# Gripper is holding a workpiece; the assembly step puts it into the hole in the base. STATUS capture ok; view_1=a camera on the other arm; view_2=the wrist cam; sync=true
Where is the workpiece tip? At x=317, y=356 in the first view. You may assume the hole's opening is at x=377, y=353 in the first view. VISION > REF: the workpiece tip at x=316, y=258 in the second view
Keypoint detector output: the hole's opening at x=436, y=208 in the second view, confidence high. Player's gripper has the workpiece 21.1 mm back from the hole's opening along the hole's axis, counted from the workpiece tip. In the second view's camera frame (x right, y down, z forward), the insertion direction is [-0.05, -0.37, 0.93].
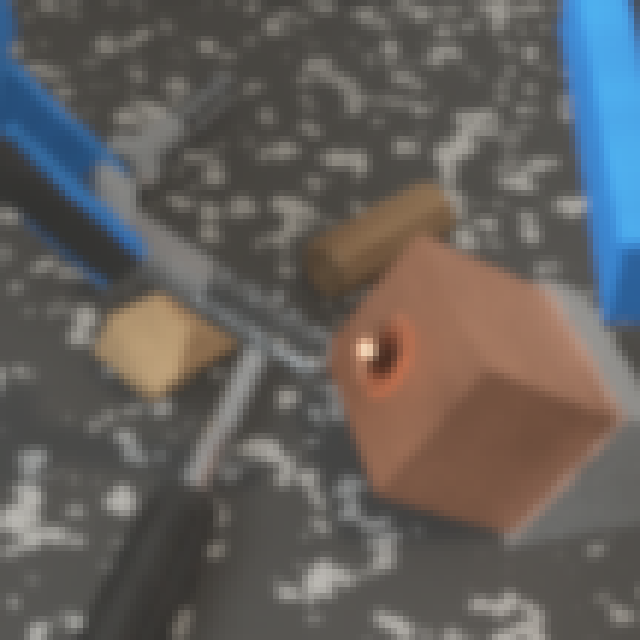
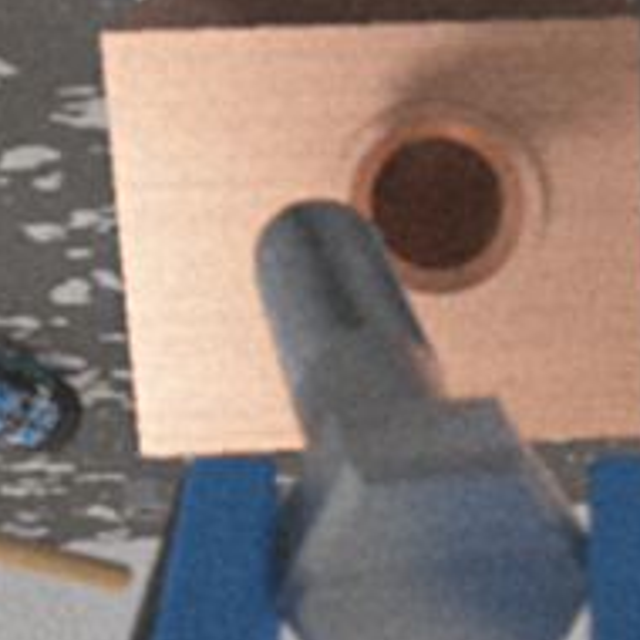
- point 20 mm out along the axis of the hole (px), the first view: x=311, y=328
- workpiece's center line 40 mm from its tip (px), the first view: x=175, y=267
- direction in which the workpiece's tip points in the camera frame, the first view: [0.75, 0.56, 0.35]
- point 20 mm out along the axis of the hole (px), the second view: x=435, y=256
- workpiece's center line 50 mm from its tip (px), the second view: x=403, y=488
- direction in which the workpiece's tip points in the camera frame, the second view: [-0.22, -0.45, 0.87]
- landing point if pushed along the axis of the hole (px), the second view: x=329, y=208
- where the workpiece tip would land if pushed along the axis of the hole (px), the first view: x=389, y=383
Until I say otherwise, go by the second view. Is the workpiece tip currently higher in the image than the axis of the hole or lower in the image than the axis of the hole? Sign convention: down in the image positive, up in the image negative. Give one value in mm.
-0.1
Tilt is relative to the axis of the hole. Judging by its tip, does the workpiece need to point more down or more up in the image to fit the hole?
down
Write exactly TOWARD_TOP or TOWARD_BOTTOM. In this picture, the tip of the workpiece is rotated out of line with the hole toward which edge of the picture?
TOWARD_TOP
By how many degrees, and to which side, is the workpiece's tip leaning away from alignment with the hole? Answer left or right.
10 degrees, left
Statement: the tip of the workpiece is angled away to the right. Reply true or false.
false
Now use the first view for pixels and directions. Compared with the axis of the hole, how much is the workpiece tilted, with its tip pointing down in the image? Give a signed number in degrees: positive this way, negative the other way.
10
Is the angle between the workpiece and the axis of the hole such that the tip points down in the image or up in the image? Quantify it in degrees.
down, 10°
